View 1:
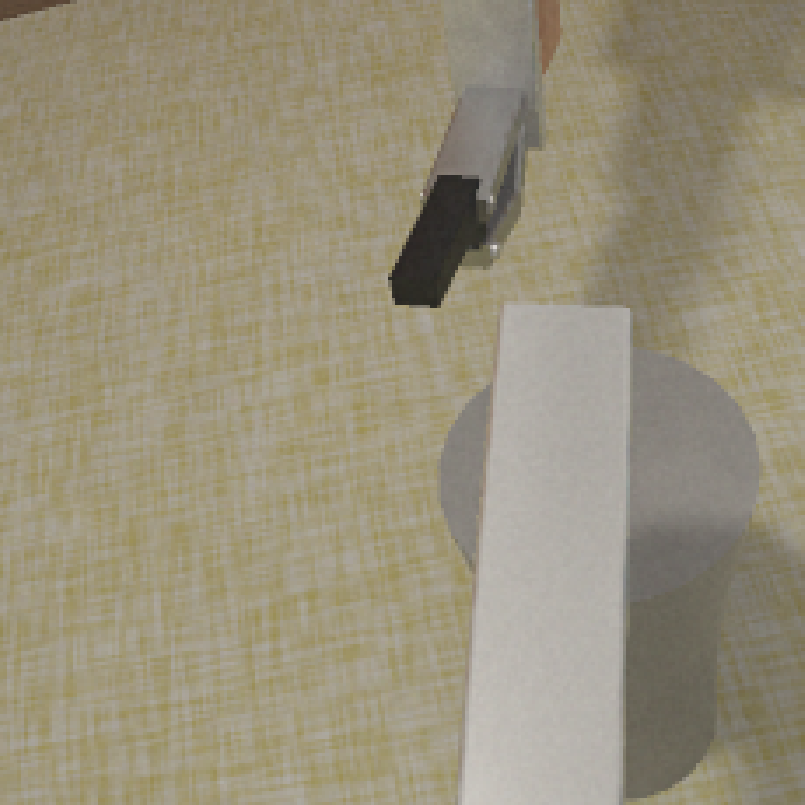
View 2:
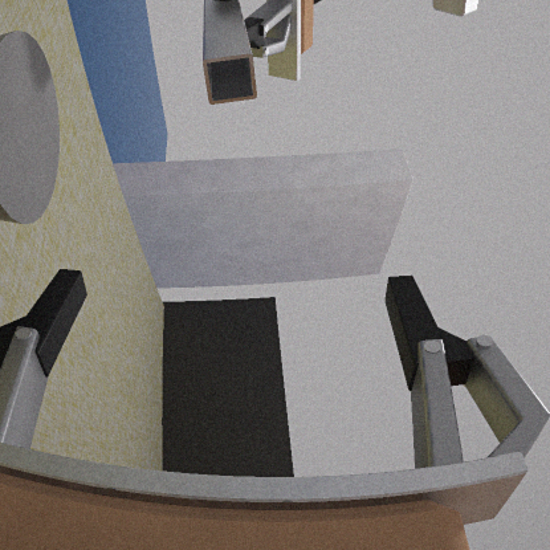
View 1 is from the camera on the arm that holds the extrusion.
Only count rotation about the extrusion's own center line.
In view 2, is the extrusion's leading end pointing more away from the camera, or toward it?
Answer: toward
